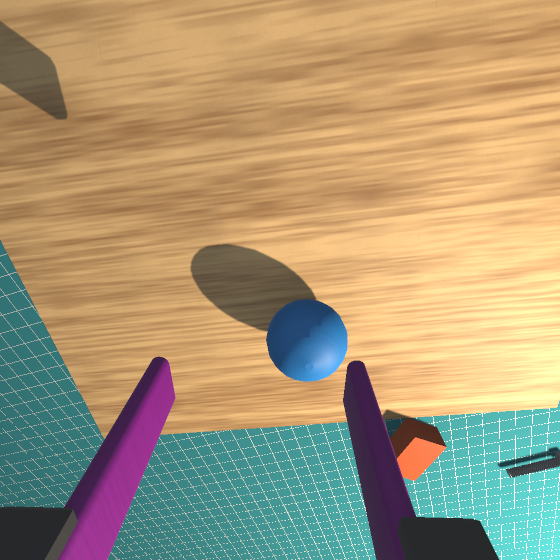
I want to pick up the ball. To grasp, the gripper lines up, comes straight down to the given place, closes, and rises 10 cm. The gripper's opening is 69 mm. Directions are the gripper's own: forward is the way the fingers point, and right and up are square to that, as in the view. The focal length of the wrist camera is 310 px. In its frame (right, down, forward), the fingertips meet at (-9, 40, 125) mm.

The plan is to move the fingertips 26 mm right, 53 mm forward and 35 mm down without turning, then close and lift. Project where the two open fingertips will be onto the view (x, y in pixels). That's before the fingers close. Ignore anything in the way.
(252, 361) and (367, 363)

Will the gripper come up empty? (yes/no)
yes
